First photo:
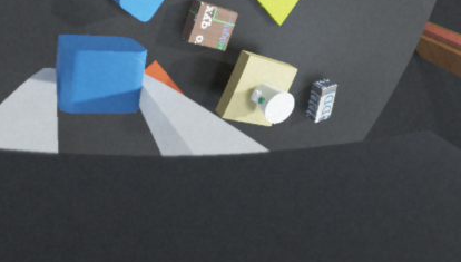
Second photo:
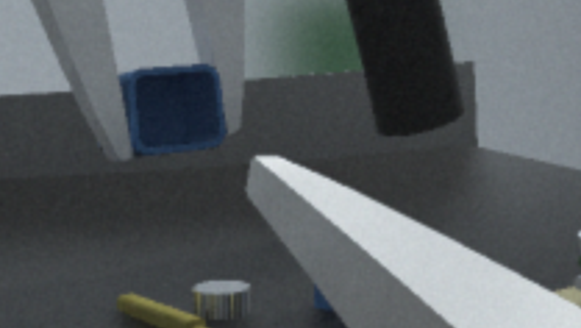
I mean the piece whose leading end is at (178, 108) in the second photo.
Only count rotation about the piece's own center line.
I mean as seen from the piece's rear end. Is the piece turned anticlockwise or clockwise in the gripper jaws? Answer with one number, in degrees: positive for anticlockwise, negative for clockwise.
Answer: 7
